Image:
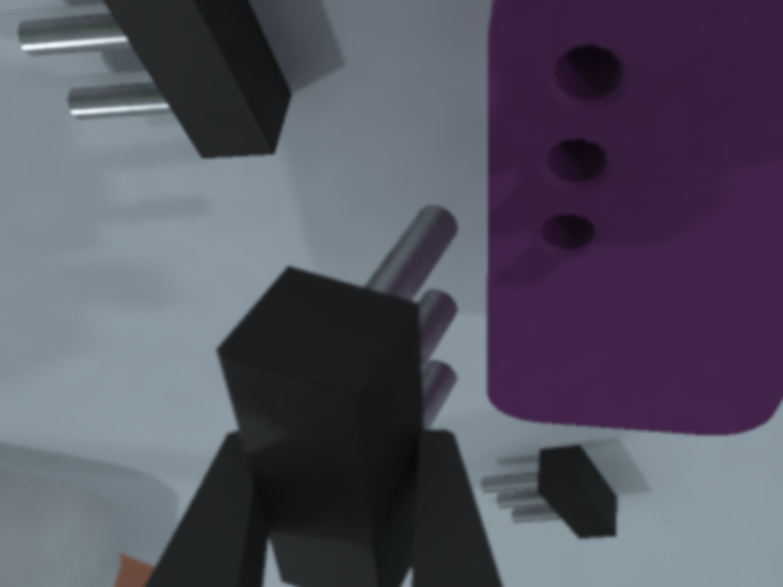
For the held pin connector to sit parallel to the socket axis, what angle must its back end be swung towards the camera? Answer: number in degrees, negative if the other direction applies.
-12

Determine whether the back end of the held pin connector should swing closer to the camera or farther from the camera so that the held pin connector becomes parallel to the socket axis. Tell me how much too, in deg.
12° farther

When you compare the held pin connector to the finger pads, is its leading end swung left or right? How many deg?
20° right

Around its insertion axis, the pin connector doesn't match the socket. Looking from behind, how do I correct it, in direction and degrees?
Clockwise by 2°

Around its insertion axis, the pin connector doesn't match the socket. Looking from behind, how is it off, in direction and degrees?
Counter-clockwise by 2°

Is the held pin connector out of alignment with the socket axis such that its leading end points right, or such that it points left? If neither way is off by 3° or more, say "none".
right

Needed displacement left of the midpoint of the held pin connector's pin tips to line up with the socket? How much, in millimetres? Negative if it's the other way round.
-14

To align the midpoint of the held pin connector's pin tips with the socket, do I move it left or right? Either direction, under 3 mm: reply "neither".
right

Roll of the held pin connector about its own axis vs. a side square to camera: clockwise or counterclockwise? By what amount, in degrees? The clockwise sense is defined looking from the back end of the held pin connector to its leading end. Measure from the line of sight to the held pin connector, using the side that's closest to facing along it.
24° counterclockwise

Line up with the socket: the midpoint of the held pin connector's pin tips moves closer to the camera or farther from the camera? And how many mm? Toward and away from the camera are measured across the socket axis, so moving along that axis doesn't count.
16 mm closer

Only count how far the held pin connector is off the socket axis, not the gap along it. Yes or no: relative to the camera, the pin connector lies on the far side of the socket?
Yes
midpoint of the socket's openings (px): [576, 166]
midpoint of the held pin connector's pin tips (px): [439, 304]
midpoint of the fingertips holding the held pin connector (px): [347, 440]
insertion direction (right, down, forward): [0.07, -0.86, 0.51]
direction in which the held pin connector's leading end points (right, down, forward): [0.34, -0.67, 0.66]
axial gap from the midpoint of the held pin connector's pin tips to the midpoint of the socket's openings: 9 mm
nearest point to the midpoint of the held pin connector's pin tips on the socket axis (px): [573, 229]
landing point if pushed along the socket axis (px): [447, 245]
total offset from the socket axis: 21 mm
